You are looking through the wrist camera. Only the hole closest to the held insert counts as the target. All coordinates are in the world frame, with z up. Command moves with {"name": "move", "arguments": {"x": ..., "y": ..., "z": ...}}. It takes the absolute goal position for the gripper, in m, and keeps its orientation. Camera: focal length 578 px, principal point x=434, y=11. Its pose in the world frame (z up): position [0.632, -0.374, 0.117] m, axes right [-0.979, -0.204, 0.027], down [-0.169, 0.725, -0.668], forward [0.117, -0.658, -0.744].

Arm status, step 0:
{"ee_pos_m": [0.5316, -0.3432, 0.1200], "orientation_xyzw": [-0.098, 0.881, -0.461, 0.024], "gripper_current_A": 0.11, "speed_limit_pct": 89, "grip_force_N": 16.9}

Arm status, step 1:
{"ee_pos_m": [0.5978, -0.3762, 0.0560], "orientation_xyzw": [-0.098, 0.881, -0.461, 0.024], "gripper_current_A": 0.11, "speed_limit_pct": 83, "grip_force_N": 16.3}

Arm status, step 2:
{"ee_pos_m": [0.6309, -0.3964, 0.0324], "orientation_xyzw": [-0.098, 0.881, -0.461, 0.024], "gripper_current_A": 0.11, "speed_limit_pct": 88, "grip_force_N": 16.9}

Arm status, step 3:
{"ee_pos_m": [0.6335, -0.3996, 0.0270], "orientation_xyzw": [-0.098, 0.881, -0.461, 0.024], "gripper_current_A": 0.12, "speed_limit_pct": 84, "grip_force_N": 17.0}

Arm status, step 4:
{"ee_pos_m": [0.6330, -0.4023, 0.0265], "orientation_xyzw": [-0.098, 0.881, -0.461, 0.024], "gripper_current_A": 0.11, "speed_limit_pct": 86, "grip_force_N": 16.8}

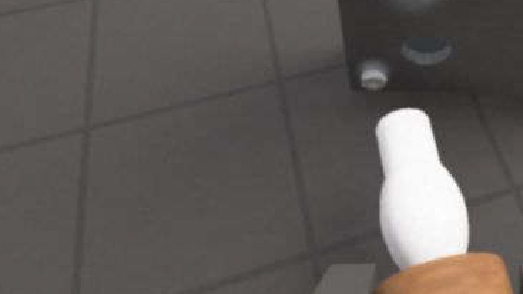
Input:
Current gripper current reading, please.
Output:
0.11 A
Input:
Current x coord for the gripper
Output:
0.6330
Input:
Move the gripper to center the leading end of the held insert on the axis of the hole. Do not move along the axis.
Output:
{"name": "move", "arguments": {"x": 0.6290, "y": -0.4031, "z": 0.0248}}
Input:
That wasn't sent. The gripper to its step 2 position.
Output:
{"name": "move", "arguments": {"x": 0.6309, "y": -0.3964, "z": 0.0324}}
